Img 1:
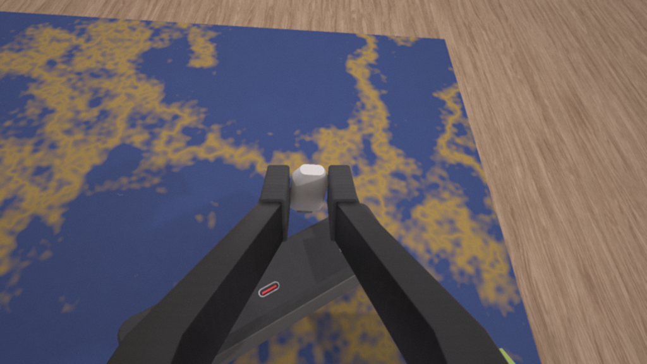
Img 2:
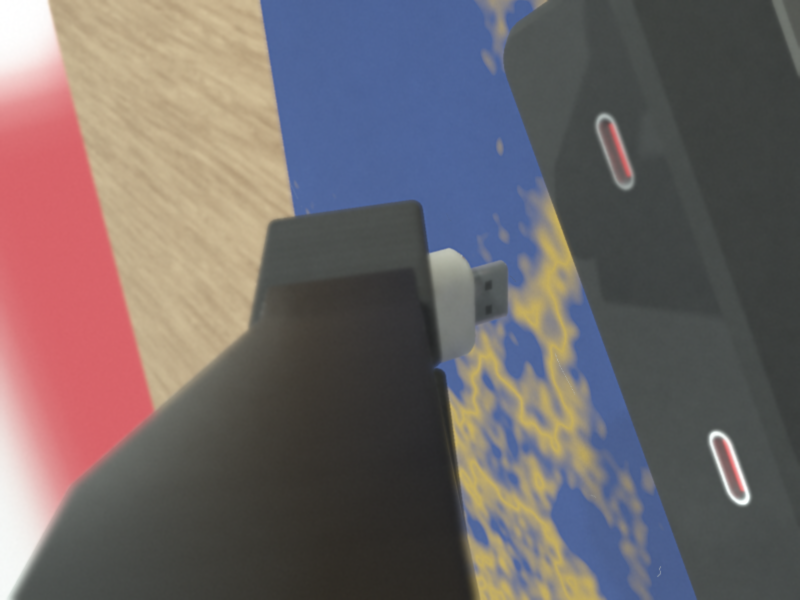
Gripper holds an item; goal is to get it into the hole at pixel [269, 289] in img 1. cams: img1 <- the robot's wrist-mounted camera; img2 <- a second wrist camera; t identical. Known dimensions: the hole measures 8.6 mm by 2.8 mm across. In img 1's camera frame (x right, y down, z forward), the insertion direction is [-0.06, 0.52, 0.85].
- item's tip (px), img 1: (304, 210)
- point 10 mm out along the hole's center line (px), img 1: (267, 283)
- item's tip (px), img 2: (504, 288)
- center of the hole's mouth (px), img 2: (729, 467)
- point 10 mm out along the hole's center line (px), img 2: (668, 502)
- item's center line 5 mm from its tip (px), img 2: (472, 297)
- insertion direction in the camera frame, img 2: [0.85, -0.33, 0.42]
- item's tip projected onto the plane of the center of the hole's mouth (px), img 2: (549, 269)
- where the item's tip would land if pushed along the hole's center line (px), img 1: (303, 217)
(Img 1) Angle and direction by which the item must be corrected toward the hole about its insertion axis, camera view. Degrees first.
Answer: 28.7° counterclockwise
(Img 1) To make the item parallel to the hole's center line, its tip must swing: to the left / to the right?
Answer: right
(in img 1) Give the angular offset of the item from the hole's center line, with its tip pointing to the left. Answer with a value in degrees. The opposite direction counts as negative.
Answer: +4.5
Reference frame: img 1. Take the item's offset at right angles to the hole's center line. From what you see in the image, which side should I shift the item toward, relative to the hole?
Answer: The left
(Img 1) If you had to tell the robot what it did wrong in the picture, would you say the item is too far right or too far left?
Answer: I'd say it's too far right.
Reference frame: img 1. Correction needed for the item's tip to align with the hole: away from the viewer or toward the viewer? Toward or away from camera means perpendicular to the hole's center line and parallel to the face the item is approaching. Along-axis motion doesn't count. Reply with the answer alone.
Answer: toward
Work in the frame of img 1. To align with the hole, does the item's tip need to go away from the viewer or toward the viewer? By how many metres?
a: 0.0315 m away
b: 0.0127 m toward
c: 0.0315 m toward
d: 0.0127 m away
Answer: c
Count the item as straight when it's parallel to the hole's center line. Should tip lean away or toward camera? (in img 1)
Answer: away
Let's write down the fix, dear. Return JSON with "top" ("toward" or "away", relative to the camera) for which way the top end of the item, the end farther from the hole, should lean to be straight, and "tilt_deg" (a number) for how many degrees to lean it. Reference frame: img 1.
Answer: {"top": "toward", "tilt_deg": 2.1}
